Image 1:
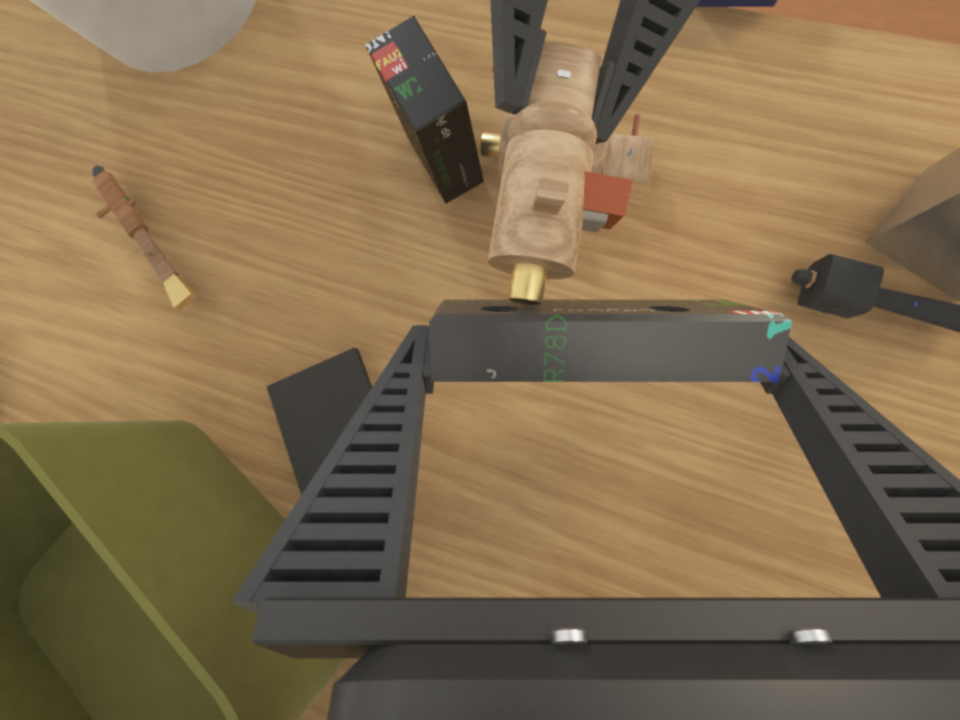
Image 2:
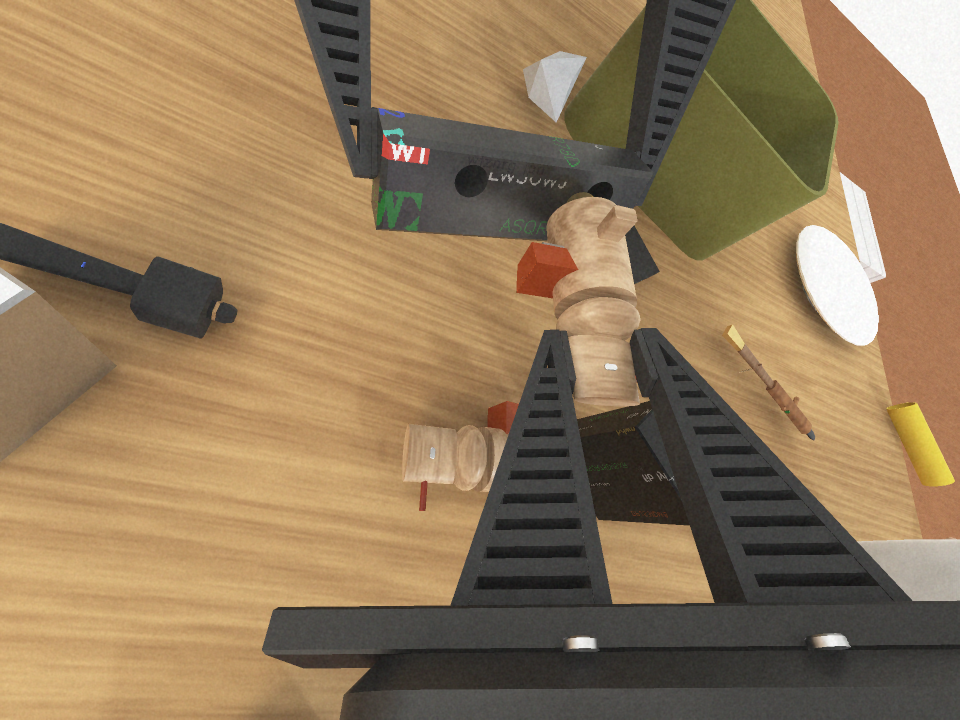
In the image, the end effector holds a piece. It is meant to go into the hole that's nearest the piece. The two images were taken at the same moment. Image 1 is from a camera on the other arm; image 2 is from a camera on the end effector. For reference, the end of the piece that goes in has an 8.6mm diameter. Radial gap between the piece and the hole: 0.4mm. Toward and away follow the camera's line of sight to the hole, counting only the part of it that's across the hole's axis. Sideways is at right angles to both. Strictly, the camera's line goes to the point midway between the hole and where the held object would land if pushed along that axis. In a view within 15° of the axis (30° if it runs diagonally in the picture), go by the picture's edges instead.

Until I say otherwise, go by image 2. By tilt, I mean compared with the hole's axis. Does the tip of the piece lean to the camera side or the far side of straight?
It leans to the camera side, by 2°.

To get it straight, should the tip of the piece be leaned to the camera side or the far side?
Lean it 2° to the far side.

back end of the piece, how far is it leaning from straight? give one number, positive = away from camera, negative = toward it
+2°

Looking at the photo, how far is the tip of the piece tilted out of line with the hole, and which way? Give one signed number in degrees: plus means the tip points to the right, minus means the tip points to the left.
19°

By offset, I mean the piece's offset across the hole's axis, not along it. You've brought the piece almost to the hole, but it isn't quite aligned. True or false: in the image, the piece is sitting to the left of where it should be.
True

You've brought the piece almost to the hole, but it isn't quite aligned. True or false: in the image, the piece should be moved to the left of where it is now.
False

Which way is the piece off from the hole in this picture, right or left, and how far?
Left, 5.2 mm
